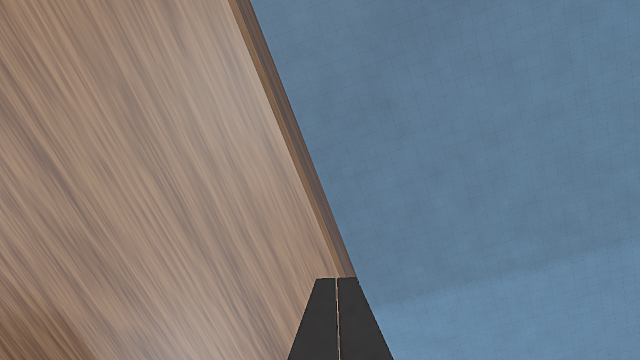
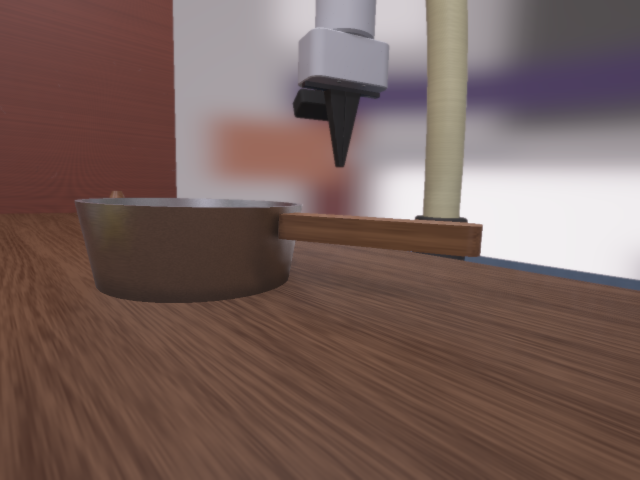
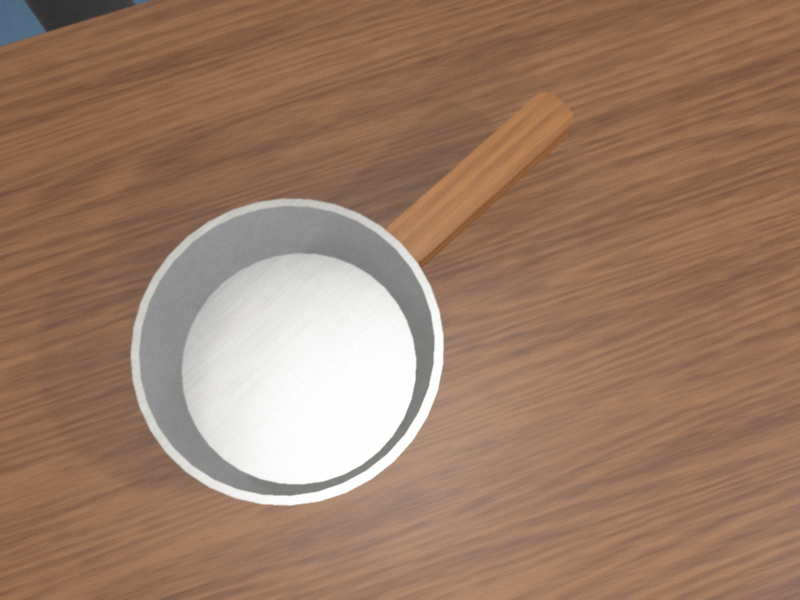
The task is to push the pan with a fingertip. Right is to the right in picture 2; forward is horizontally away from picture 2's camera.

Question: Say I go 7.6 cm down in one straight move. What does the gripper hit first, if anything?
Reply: Nothing
